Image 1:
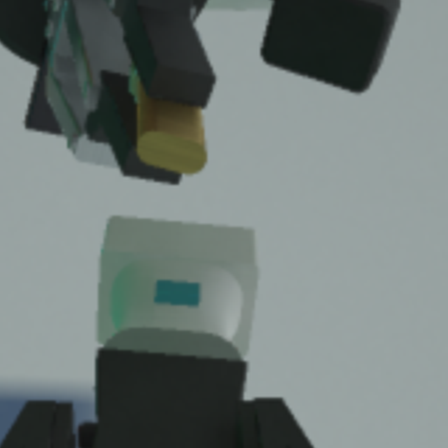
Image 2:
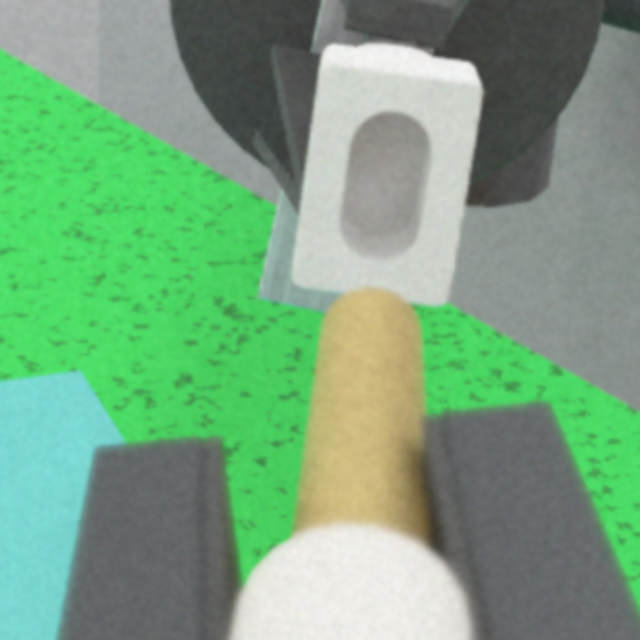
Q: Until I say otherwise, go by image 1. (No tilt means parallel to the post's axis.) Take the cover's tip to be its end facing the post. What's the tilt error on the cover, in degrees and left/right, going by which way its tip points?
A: 3° right
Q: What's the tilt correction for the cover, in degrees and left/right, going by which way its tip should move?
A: 3° left
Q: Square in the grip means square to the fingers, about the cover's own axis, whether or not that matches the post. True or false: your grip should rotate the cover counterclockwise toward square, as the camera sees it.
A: True
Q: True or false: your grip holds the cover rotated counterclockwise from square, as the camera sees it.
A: False
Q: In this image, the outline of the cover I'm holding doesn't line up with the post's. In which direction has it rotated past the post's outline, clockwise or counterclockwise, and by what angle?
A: Counterclockwise, 12°.
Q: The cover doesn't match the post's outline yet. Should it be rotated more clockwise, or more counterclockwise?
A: It should be rotated more clockwise.
